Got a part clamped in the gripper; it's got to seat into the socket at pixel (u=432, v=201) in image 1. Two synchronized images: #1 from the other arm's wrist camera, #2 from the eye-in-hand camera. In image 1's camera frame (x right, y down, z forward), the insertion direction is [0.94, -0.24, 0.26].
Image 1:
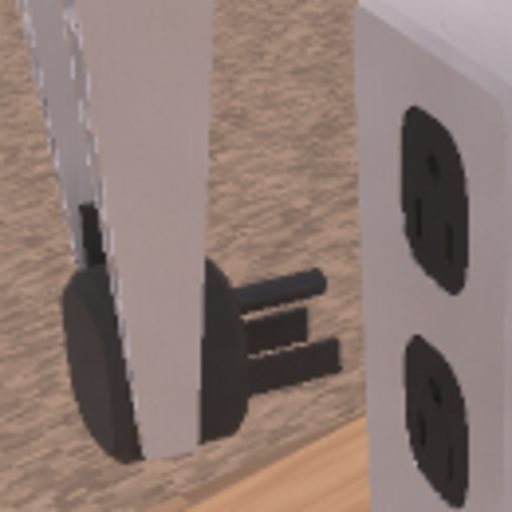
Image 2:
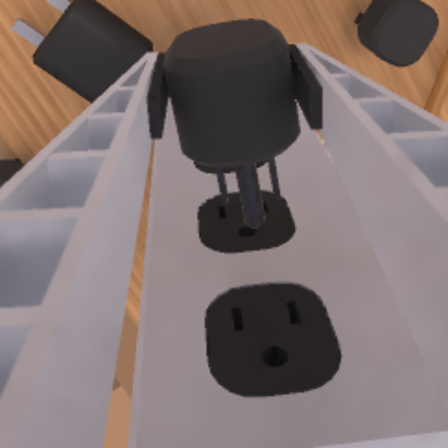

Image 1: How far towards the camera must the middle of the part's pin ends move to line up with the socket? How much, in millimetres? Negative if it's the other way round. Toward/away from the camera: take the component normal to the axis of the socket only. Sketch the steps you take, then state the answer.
Image 1: leading end at [323, 311], socket at [432, 201]
Image 2: leading end at [252, 207], socket at [269, 332]
Let g be the gap along the axis, d the offset away from image 1's camera, and s the offset downward in image 1
s ≈ 14.2 mm
In image 1 it looks 21.5 mm out along the axis: 0.93 g + 0.38 d - 0.01 s = 21.5
In image 2 it looks -1.1 mm across the axis (right is positive): 0.85 d - 0.52 s = -1.1
Solving: g = 20.3 mm, d = 7.4 mm
Answer: 7.4

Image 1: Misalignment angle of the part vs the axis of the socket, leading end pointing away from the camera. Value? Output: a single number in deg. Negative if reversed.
4

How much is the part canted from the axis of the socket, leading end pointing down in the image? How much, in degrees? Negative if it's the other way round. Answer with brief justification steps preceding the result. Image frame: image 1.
Leading end at [323, 311]
30 mm back along its center line: [159, 353]
If it were straight, that would be at [154, 348]
The difference has a component of 5.7 px down in the image
At about 6.1 px/mm, that's 5.7 / 6.1 = 0.9 mm
Its tail end leans asin(0.9 / 30) = 2° that way, so its leading end points up in the image
Answer: -2
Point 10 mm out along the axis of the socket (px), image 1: [377, 213]
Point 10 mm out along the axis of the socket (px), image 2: [265, 293]
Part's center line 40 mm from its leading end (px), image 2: [224, 48]
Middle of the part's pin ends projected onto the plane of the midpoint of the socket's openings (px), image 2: [259, 280]
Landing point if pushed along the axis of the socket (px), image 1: [432, 287]

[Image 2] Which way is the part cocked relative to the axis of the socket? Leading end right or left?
Right

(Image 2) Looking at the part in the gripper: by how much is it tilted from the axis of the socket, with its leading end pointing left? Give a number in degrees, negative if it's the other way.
-4
